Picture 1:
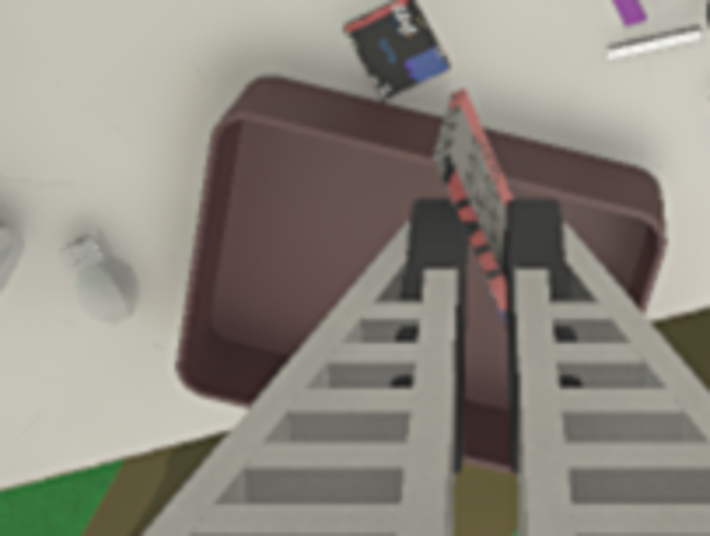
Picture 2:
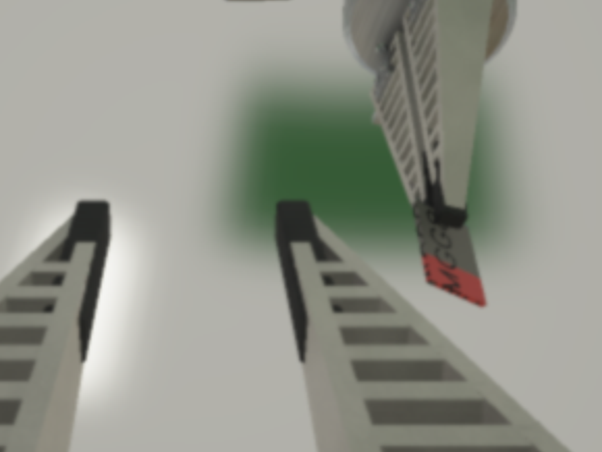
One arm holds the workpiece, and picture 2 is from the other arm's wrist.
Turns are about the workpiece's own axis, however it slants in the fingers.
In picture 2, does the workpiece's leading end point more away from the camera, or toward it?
toward
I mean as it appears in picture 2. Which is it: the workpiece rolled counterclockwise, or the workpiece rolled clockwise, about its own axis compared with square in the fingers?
clockwise
